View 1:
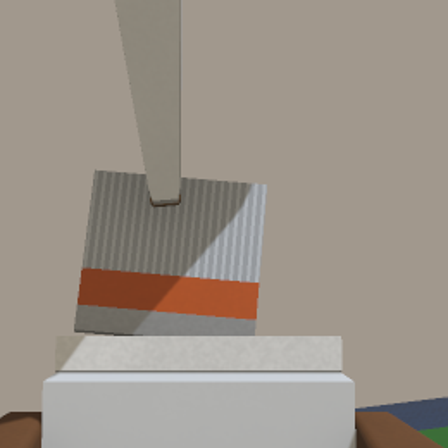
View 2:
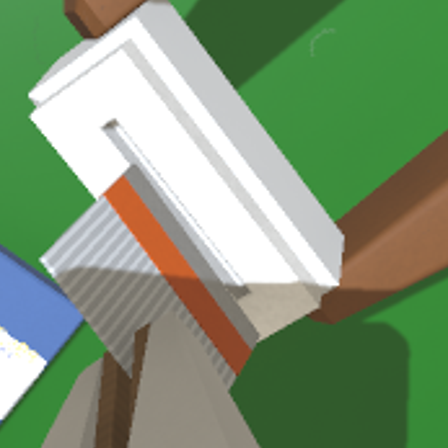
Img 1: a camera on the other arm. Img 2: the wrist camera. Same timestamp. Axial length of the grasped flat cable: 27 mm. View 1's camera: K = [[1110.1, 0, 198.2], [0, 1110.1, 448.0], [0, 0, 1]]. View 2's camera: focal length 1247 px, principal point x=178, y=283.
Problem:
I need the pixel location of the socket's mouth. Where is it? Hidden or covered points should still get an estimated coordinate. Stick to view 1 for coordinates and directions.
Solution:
x=198, y=347

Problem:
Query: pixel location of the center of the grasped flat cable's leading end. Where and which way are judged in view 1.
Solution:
x=163, y=338

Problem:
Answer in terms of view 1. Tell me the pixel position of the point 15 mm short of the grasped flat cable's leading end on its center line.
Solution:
x=173, y=246

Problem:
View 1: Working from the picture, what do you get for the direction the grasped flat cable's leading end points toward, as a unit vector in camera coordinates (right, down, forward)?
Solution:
[-0.09, 0.96, -0.27]

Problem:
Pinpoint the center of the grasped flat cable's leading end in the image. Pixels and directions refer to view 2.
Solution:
x=196, y=252

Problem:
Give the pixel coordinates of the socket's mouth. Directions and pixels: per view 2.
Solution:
x=177, y=213

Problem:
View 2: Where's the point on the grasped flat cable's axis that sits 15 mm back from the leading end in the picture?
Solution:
x=154, y=308

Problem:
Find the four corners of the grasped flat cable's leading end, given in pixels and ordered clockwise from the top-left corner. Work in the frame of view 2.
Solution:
x=129, y=167, x=136, y=163, x=260, y=335, x=253, y=338

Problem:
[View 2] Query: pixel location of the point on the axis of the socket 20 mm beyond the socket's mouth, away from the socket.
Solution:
x=147, y=286

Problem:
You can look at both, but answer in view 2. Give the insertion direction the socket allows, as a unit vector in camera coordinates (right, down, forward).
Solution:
[0.16, -0.45, 0.88]

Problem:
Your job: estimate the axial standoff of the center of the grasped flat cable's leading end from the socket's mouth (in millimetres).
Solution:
1.4

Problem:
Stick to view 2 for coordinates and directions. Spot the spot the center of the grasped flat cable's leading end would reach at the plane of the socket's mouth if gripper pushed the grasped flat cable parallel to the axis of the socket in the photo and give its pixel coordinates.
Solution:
x=197, y=247

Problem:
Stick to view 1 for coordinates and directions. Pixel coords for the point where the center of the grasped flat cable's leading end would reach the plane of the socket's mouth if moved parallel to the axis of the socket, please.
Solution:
x=163, y=348

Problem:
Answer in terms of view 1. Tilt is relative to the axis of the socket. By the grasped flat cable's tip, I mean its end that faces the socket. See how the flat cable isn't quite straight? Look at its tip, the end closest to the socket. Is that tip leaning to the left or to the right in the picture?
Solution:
Left

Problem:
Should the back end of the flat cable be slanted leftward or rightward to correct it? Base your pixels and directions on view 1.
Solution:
It should be slanted leftward.

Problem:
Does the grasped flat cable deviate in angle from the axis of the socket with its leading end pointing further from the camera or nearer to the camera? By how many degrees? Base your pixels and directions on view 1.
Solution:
8° nearer

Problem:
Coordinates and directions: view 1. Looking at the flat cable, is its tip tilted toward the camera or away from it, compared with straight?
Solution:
toward

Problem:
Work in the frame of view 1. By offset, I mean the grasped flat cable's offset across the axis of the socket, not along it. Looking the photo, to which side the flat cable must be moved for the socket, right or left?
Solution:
Right

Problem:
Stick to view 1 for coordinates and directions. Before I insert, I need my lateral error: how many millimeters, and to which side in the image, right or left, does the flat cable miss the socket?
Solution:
5.1 mm, left
